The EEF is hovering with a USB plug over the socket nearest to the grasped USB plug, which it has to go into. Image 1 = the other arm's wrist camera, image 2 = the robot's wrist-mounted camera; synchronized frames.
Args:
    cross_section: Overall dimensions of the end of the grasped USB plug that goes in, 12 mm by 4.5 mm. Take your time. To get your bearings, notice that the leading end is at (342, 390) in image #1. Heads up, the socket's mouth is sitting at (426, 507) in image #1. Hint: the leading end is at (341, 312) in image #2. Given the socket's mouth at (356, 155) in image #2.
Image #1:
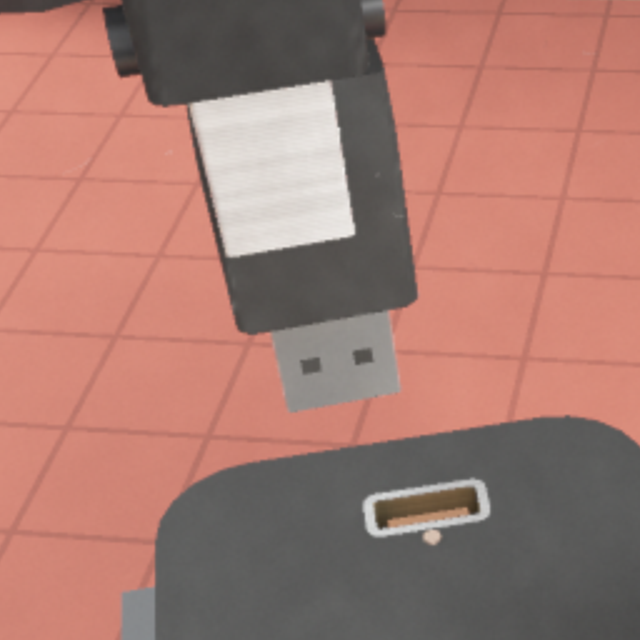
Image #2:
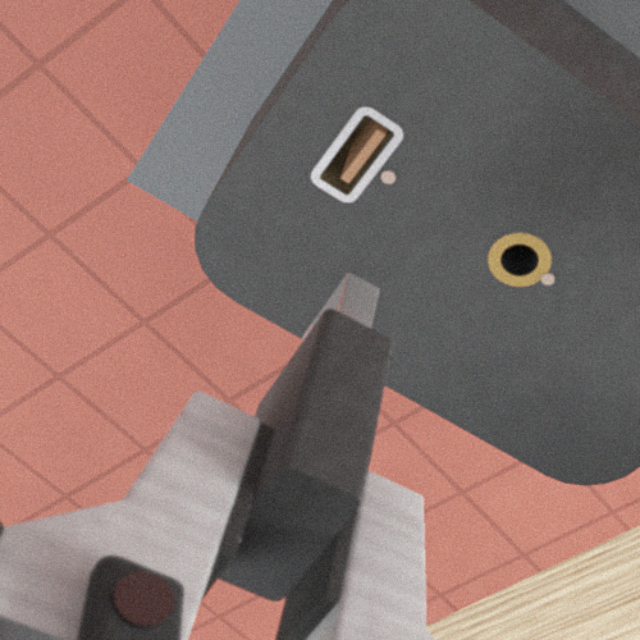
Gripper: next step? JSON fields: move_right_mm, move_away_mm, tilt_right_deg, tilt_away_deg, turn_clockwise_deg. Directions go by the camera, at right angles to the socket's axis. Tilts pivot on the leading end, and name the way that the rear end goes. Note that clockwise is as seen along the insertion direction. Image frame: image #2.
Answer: {"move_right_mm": -3.7, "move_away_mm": -8.7, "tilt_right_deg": 0, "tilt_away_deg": 0, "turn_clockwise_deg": 3}
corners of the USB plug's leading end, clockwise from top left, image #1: (282, 388), (395, 367), (402, 393), (287, 415)
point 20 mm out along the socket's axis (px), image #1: (407, 377)
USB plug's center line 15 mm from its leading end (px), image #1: (319, 271)
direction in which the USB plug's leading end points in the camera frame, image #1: [0.05, 0.68, 0.73]
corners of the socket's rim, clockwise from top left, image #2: (365, 113), (396, 133), (348, 196), (317, 177)
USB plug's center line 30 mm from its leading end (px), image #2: (294, 485)
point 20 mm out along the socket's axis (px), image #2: (333, 228)
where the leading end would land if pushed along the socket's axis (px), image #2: (367, 214)
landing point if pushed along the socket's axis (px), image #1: (373, 554)
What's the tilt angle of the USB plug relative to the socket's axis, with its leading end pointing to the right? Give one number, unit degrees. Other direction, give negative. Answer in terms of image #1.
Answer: 0
